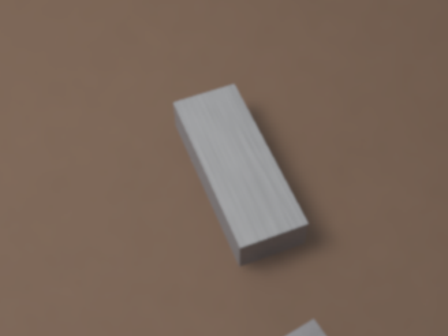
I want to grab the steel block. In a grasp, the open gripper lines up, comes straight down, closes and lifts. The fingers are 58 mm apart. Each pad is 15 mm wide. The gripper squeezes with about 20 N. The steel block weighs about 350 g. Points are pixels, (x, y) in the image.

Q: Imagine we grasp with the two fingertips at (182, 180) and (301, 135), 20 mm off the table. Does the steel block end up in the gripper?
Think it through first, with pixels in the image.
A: Way in: clear.
Between the pads: nothing. They close 3 mm short of it.
Answer: No.
